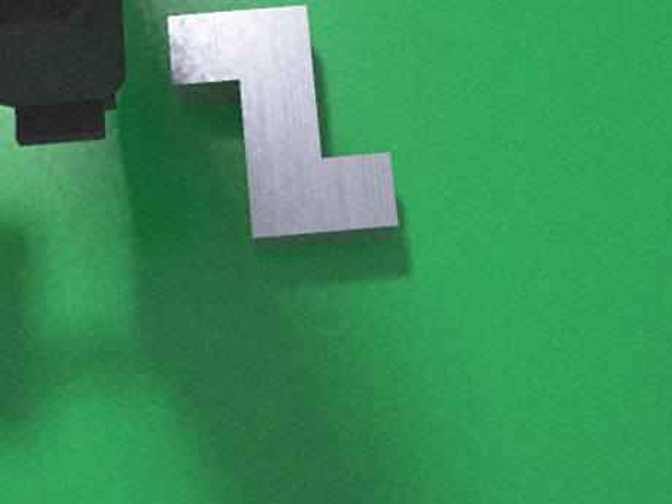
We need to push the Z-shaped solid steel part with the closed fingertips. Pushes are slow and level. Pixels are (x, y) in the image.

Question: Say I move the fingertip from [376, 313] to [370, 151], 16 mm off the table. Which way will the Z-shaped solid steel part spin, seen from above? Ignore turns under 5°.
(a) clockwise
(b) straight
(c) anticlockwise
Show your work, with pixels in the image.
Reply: In the image, it goes mostly up.
The center of mass is at [280, 129].
The push's line passes right of the center of mass.
Pushing up, right of the center of mass, turns it counterclockwise.
Answer: c
